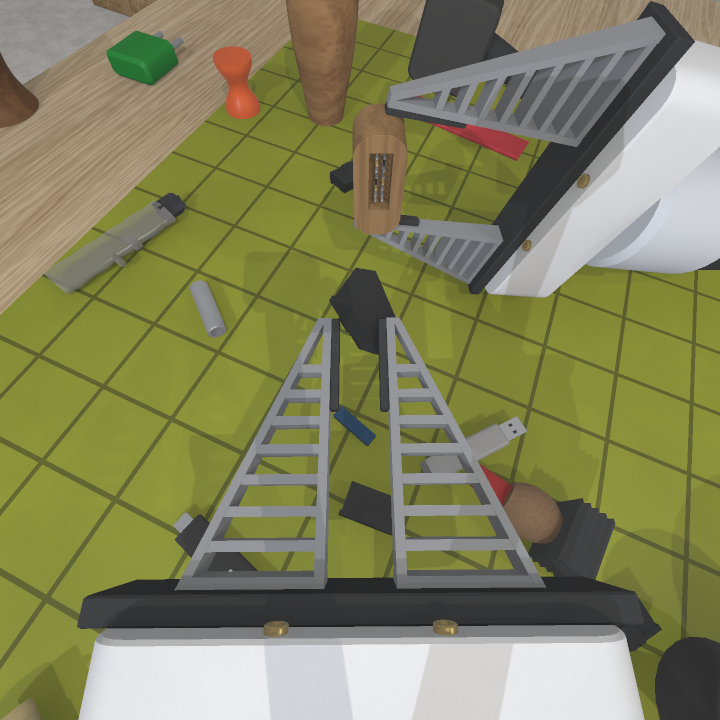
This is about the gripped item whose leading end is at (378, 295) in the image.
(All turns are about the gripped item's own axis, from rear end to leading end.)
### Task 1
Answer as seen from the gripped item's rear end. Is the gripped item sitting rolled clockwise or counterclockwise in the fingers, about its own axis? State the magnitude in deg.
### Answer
counterclockwise, 24 degrees

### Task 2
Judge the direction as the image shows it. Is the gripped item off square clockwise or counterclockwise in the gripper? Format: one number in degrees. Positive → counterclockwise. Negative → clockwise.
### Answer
+24
